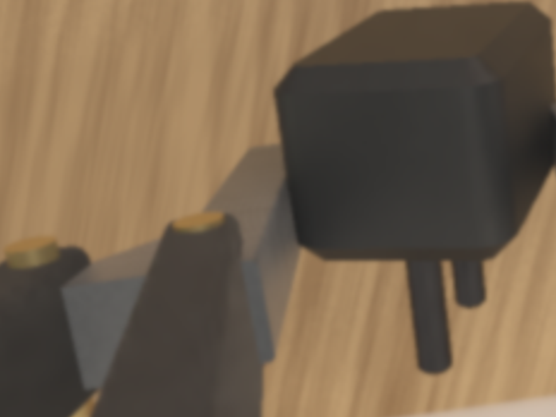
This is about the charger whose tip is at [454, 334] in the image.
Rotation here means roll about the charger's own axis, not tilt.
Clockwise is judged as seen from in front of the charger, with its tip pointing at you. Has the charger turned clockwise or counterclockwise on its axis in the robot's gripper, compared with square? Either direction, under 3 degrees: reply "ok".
counterclockwise
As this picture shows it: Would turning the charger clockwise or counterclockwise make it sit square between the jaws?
counterclockwise
